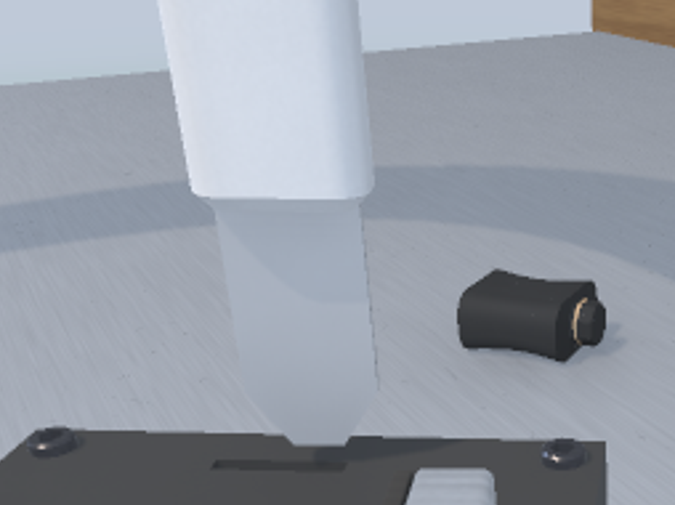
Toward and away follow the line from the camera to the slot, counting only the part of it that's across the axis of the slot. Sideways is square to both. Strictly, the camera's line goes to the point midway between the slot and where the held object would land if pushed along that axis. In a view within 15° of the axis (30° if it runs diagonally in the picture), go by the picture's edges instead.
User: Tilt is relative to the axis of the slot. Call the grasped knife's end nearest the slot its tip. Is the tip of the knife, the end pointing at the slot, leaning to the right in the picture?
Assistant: No
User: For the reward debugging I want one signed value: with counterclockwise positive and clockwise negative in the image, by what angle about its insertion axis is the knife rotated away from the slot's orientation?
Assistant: 8°
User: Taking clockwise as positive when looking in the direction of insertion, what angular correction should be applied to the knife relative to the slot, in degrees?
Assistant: 8°
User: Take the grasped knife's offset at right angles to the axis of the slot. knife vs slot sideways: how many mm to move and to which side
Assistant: 5.8 mm, left
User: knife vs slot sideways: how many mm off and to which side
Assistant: 5.8 mm, right
